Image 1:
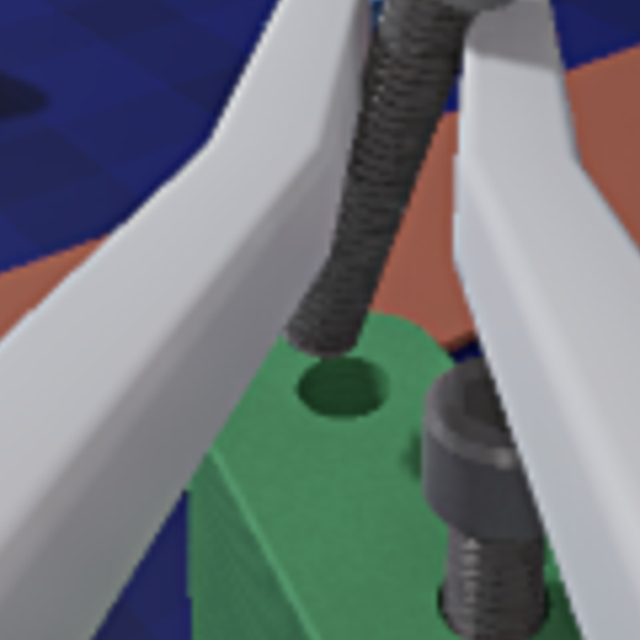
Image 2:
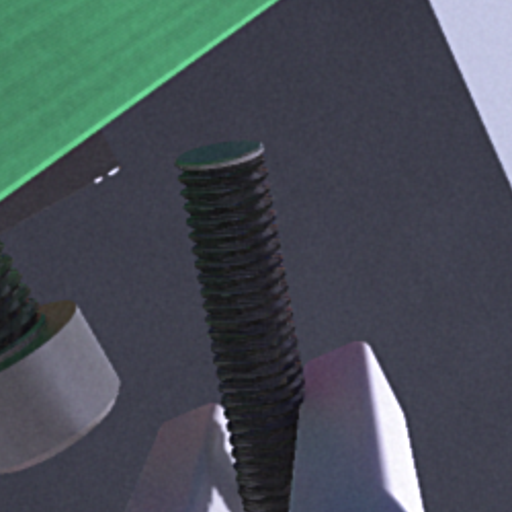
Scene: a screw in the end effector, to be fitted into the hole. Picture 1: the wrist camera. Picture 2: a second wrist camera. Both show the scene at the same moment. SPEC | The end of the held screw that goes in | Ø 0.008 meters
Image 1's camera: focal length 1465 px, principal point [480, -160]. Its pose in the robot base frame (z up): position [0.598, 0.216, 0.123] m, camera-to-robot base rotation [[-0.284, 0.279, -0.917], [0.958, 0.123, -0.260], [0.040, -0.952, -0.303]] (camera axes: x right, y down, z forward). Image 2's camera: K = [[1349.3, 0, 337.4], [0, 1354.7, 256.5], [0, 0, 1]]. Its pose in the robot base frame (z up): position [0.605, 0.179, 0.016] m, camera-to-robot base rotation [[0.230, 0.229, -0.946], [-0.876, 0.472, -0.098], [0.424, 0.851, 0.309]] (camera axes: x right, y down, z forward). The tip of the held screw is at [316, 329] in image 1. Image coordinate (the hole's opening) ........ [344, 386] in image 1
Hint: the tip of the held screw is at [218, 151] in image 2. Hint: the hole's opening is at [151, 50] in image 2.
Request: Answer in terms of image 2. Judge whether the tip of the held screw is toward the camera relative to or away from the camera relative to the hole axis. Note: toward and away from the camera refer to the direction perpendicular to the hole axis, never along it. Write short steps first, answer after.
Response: Image 2: leading end at [218, 151], hole at [151, 50]
Image 1: leading end at [316, 329], hole at [344, 386]
Let g be the gap along the axis, d the offset away from image 2's camera, and s the offset to the right in image 2
s ≈ 1.2 mm
In image 2 it looks 10.1 mm out along the axis: 0.99 g - 0.12 d = 10.1
In image 1 it looks 4.9 mm out along the axis: 0.79 g + 0.59 d + 0.19 s = 4.9
Solving: g = 9.6 mm, d = -4.9 mm
=> toward
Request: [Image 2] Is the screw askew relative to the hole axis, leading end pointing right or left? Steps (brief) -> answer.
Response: Leading end at [218, 151]
30 mm back along its center line: [277, 468]
If it were straight, that would be at [365, 436]
The difference has a component of 92.8 px left
At about 10.88 px/mm, that's 92.8 / 10.88 = 8.5 mm
Its rear end leans asin(8.5 / 30) = 16° that way, so its leading end points right
=> right
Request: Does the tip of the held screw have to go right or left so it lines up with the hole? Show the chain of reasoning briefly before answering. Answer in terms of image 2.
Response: Leading end at [218, 151], hole at [151, 50]
Gap along the axis ≈ 9.6 mm
Pushed straight in, it lands at [166, 50]
Its miss has a component of 13.7 px right
Scale that way ≈ 11.78 px/mm
Offset = 13.7 / 11.78 = 1.2 mm
=> left
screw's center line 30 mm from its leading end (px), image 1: [414, 57]
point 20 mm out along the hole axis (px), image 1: [347, 204]
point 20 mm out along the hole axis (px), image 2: [253, 247]
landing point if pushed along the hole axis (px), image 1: [316, 416]
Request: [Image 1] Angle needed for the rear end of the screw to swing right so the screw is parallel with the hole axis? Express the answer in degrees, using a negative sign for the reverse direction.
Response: -16
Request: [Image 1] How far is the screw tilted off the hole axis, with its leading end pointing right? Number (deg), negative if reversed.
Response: -16
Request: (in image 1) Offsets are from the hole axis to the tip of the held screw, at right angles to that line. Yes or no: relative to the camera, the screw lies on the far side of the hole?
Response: No
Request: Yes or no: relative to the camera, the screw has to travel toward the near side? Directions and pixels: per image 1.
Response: No
